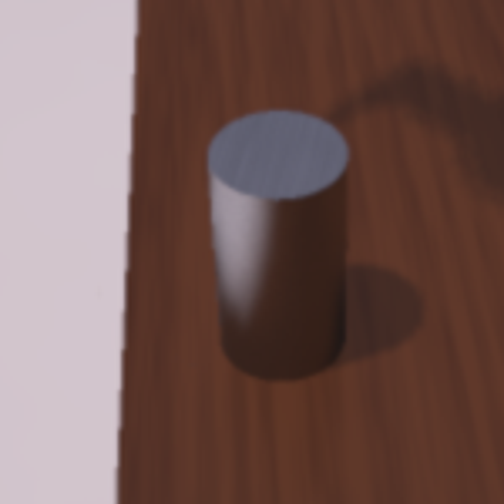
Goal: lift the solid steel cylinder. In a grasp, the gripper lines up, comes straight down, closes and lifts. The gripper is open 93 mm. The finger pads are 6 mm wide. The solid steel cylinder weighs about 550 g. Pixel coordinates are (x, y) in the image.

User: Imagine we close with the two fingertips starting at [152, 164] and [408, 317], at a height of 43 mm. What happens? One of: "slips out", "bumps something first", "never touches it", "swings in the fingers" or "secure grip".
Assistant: secure grip
